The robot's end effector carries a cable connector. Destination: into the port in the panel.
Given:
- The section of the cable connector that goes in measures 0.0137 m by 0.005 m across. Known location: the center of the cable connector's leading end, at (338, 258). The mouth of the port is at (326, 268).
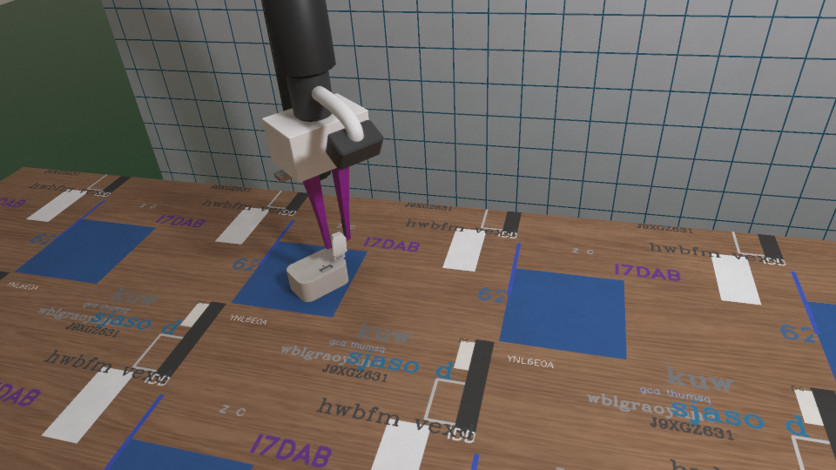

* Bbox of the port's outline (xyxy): [319, 264, 332, 272]
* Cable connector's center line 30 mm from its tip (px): (337, 236)
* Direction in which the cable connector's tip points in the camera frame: [0.00, 0.85, 0.53]
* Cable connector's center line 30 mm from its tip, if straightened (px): (335, 236)
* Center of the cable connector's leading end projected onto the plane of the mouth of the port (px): (339, 262)

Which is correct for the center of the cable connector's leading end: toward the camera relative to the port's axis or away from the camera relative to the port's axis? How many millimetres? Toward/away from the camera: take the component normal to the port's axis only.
Away, 6.9 mm

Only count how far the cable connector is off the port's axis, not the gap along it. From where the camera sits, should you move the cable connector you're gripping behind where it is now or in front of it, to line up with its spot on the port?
In front

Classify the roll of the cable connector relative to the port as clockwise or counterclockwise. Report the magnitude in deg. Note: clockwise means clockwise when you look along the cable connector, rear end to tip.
Hard to tell from this view: somewhere between 20° clockwise and 13° counterclockwise. A closer look or another angle would help.

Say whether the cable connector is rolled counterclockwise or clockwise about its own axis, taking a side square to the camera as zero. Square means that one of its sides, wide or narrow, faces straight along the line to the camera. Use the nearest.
Counterclockwise

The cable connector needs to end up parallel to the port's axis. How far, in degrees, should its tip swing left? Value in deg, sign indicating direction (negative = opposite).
-4

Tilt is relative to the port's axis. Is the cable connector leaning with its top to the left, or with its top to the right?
Top to the right

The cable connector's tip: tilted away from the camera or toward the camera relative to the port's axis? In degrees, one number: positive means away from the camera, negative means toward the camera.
-2
